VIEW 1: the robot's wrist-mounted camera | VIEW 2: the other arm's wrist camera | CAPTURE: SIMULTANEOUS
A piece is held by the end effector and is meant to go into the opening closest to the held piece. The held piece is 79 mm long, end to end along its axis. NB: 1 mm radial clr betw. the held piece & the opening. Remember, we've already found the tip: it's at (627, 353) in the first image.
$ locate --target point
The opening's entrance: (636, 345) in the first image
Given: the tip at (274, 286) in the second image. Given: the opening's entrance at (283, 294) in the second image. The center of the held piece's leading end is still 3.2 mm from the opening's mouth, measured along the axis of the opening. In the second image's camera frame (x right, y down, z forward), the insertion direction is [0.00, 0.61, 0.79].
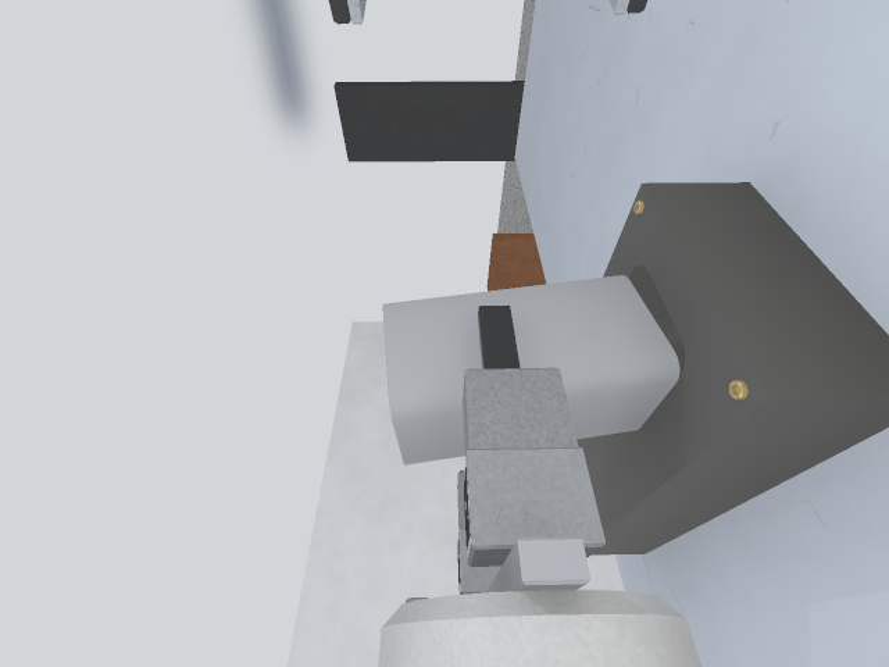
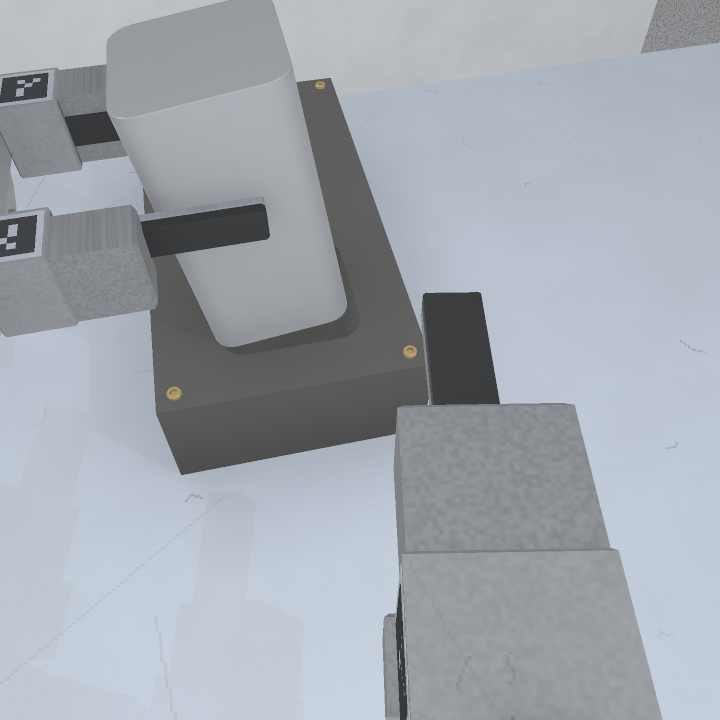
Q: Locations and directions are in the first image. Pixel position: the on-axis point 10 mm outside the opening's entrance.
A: (606, 346)
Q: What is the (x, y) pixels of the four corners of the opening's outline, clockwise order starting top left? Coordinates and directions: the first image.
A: (640, 254), (692, 361), (632, 433), (600, 335)
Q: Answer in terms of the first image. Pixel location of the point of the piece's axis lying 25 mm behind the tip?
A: (555, 363)
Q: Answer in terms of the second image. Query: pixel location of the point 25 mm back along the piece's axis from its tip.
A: (254, 227)
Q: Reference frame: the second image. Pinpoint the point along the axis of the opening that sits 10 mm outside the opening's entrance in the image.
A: (280, 272)
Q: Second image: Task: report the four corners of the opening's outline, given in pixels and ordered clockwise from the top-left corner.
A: (209, 258), (336, 238), (365, 334), (222, 358)
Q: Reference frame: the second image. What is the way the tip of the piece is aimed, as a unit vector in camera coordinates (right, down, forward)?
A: [0.14, 0.60, 0.79]
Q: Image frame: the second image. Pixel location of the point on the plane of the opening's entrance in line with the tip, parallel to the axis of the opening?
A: (275, 293)
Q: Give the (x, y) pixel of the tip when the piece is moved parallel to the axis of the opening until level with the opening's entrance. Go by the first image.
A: (637, 353)
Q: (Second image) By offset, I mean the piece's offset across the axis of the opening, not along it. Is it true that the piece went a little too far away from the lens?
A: Yes
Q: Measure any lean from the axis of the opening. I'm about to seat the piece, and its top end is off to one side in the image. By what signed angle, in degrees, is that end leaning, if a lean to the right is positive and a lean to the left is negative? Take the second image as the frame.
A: -7.9°
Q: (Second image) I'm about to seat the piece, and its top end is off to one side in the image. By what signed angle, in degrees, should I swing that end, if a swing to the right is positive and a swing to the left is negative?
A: 7.9°
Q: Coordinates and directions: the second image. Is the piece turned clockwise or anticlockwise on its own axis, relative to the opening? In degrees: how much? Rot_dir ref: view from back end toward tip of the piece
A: 0.0°
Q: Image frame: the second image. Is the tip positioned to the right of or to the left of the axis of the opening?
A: Left
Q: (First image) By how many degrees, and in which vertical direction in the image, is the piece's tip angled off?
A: 7.0° up
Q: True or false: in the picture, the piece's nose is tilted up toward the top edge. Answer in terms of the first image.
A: True
